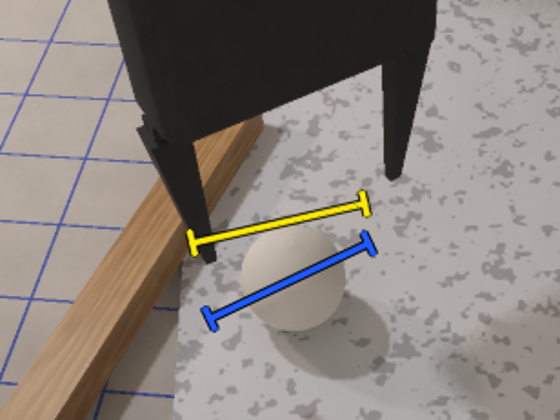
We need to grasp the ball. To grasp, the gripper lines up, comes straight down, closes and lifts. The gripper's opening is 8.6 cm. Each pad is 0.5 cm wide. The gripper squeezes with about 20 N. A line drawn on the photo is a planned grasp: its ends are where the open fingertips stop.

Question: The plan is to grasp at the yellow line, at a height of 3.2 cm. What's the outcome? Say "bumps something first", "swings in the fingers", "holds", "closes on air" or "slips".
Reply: closes on air
